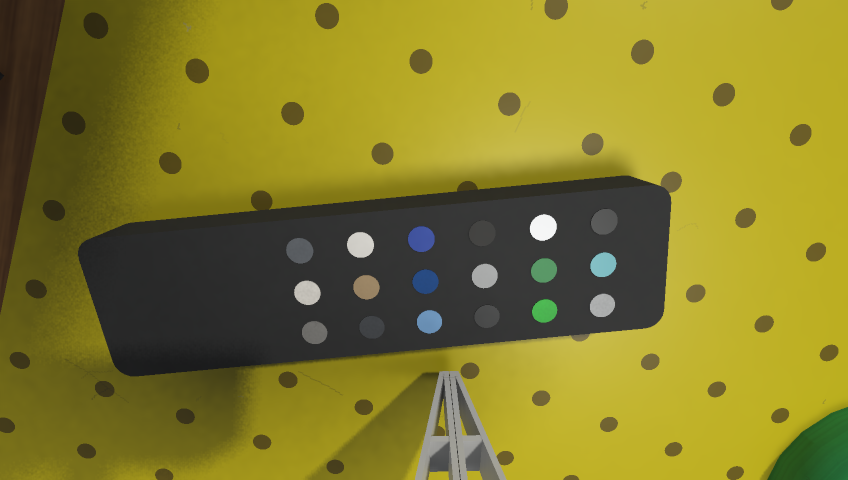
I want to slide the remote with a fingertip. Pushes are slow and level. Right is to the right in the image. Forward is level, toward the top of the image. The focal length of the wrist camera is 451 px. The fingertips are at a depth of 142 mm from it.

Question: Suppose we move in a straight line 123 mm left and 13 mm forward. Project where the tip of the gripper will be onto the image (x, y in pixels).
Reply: (39, 351)

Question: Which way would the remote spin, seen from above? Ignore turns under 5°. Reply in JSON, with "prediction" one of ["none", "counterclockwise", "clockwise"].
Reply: {"prediction": "none"}

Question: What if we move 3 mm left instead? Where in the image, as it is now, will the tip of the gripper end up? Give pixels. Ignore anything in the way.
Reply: (439, 382)
